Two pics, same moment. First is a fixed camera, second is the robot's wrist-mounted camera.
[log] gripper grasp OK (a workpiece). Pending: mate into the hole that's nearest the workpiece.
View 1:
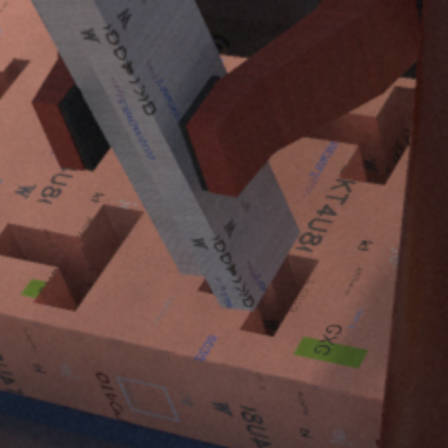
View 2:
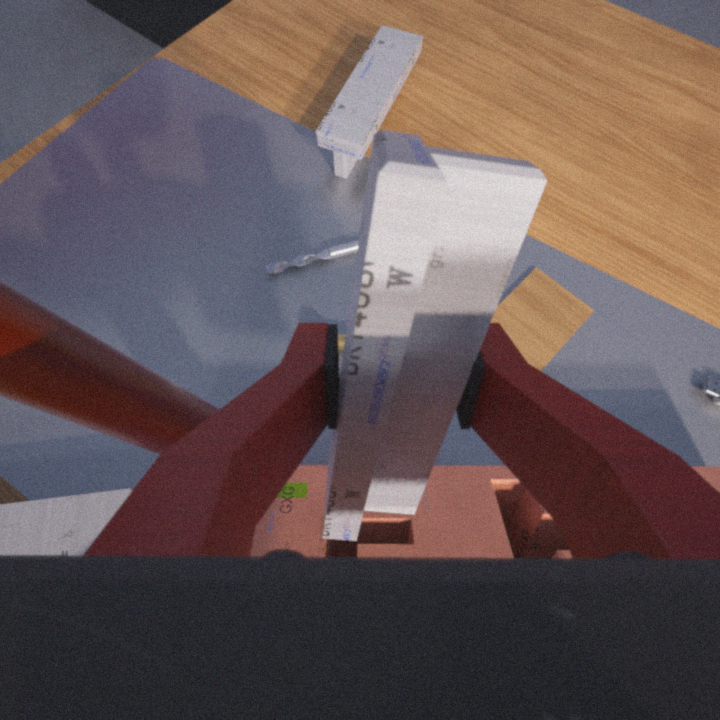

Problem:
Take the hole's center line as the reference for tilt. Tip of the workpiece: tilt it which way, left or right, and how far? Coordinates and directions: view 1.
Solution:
6° to the left
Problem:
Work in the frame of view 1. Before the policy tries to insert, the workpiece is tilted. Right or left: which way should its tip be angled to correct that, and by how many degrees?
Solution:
Left, 6 degrees
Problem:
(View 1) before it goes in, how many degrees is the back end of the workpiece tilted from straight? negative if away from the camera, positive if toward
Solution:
-5°
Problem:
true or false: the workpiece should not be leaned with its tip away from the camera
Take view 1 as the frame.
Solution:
false
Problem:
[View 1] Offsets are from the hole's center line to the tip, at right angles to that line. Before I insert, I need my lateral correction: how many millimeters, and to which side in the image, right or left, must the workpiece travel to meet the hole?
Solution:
2 mm, right
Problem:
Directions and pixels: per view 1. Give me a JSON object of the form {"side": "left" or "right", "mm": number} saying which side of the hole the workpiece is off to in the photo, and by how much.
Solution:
{"side": "left", "mm": 2}
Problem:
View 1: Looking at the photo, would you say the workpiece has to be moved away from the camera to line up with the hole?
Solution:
Yes
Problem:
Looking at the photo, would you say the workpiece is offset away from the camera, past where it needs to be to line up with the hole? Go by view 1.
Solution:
No
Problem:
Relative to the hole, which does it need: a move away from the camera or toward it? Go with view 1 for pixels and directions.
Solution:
away
